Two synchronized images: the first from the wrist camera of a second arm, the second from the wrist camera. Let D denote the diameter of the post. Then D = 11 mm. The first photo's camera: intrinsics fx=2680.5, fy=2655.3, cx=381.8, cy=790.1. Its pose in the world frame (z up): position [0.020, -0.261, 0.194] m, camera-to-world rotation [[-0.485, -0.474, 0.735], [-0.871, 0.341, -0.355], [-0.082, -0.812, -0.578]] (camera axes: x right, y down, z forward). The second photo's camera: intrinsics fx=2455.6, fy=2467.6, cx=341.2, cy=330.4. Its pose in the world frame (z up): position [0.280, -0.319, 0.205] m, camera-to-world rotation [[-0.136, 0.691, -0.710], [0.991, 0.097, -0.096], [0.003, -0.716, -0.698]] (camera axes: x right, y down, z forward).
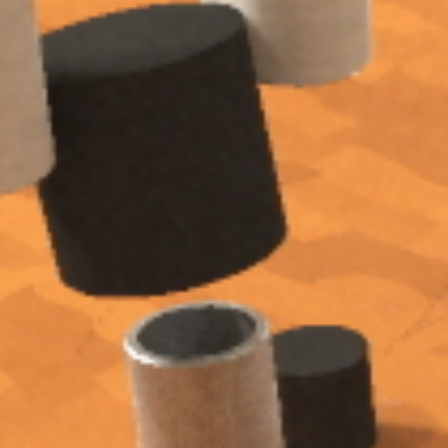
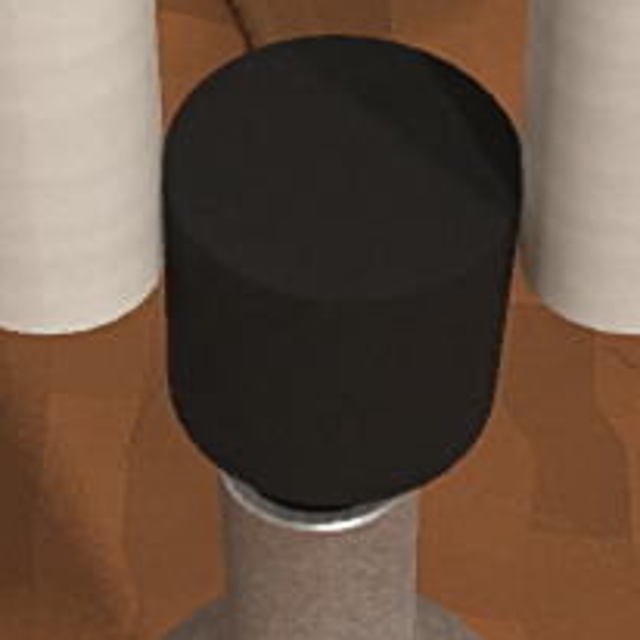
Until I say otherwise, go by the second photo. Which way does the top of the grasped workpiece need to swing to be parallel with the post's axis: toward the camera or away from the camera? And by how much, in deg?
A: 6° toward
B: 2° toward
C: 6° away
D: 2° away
C
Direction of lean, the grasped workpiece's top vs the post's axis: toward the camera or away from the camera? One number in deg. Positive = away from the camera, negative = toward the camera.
-6
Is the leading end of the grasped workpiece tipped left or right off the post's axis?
left
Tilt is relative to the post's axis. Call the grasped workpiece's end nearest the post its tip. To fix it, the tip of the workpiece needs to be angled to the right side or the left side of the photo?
It needs to be angled to the right side.
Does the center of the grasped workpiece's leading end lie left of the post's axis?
no
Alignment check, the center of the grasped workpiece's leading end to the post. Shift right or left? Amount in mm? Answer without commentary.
left, 0.7 mm
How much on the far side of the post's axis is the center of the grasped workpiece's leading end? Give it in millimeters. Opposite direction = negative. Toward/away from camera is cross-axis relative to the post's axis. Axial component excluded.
-0.5
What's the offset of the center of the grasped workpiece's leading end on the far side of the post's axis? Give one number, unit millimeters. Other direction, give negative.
-0.5
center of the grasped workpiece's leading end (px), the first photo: (174, 253)
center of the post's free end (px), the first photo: (196, 331)
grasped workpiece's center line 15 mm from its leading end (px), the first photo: (128, 55)
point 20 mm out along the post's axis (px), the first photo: (162, 75)
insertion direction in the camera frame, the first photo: [0.08, 0.81, 0.58]
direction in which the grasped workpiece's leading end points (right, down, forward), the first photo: [0.18, 0.84, 0.52]
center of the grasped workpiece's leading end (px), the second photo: (331, 374)
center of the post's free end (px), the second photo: (318, 451)
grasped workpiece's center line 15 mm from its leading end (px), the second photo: (343, 177)
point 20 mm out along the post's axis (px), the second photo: (317, 168)
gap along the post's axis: 6.4 mm
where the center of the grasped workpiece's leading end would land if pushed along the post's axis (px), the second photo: (331, 458)
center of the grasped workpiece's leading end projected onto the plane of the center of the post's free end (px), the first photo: (184, 332)
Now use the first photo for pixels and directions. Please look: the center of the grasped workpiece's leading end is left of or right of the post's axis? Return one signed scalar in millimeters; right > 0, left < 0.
-0.9
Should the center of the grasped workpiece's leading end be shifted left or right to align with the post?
right
